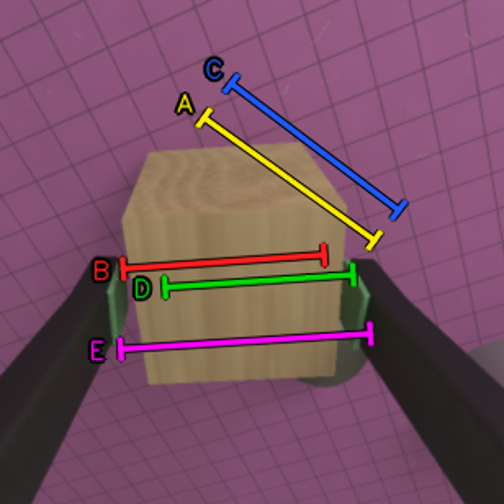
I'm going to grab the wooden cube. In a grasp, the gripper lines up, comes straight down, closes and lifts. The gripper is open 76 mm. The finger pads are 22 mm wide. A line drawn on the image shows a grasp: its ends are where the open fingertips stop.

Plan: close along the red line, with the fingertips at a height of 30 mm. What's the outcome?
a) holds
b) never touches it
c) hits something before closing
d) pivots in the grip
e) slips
a
